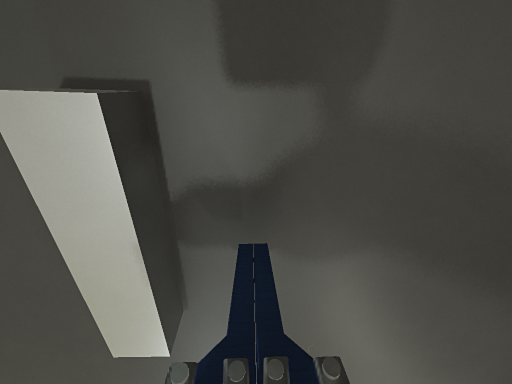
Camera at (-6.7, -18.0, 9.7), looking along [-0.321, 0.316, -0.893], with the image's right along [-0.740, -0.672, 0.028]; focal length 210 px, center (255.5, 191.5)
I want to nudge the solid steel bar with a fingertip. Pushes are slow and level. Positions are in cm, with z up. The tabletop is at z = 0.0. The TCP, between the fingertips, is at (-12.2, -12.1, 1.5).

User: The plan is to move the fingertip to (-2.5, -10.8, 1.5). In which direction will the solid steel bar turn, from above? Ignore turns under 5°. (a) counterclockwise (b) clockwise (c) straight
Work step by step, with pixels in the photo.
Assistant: The push goes from (253, 258) to (48, 157).
In the photo, it goes mostly left.
The center of mass is at (125, 247).
The push's line passes above the center of mass.
Pushing left, above the center of mass, turns it counterclockwise.
Answer: a
